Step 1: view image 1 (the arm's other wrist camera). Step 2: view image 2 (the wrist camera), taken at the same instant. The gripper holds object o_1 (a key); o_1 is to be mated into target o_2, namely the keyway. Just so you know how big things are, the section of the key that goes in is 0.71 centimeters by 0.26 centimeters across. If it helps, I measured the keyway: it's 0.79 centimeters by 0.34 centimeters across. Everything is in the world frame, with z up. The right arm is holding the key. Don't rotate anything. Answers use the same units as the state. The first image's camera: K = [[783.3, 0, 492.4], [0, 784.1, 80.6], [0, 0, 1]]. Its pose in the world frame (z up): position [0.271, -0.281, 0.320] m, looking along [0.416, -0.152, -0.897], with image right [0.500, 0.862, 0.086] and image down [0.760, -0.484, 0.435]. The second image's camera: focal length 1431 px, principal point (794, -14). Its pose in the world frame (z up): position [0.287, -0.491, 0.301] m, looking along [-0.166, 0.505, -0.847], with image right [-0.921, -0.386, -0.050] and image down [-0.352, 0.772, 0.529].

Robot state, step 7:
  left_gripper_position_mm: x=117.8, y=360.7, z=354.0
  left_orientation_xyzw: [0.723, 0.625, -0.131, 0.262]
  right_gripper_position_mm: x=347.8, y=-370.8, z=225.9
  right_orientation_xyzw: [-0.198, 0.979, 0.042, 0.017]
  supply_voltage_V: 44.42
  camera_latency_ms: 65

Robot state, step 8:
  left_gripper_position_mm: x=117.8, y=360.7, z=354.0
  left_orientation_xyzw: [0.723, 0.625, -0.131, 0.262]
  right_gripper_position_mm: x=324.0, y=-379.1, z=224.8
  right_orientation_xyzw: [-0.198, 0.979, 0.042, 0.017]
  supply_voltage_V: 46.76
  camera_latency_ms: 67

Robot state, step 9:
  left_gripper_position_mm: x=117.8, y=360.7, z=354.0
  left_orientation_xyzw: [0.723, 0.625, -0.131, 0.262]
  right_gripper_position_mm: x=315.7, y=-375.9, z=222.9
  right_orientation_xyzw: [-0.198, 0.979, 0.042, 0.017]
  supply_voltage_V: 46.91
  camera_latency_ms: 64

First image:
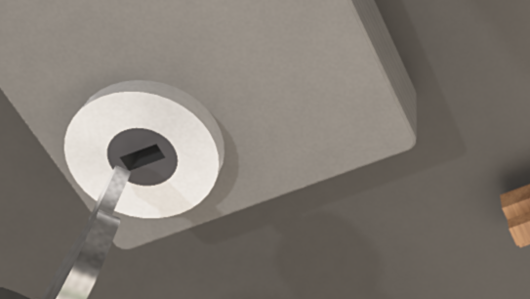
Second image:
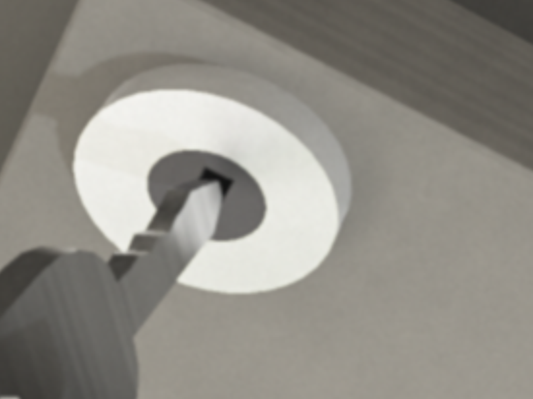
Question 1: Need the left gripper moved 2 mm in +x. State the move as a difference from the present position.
x=2.0, y=0.0, z=0.0
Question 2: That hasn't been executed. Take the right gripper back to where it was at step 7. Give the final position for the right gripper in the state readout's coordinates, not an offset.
x=347.8, y=-370.8, z=225.9
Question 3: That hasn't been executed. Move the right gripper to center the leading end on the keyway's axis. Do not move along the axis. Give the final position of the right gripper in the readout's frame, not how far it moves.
x=316.2, y=-372.0, z=222.9
